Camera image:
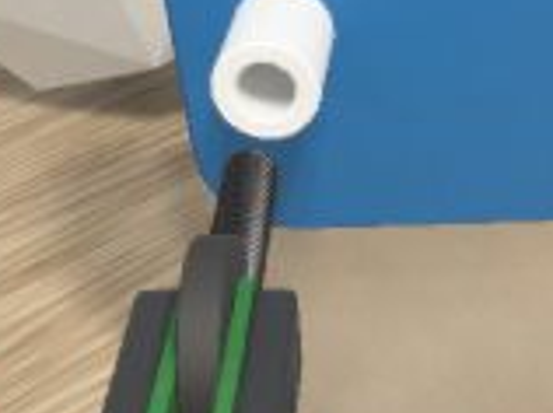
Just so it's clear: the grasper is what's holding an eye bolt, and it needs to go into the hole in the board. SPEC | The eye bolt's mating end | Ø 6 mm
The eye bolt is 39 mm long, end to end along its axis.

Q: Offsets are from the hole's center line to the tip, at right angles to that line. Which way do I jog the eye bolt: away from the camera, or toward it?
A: toward

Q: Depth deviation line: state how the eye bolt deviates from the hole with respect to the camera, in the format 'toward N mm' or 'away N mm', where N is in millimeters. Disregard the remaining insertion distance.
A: away 2.5 mm

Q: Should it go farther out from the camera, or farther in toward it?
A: Farther in toward the camera, 2.5 mm.

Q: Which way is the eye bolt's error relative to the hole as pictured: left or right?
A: Right

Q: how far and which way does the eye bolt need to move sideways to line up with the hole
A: 1.0 mm left

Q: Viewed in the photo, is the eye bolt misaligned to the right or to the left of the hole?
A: Right

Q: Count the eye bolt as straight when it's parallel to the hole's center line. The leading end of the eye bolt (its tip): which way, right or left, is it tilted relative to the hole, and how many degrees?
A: Left, 3°
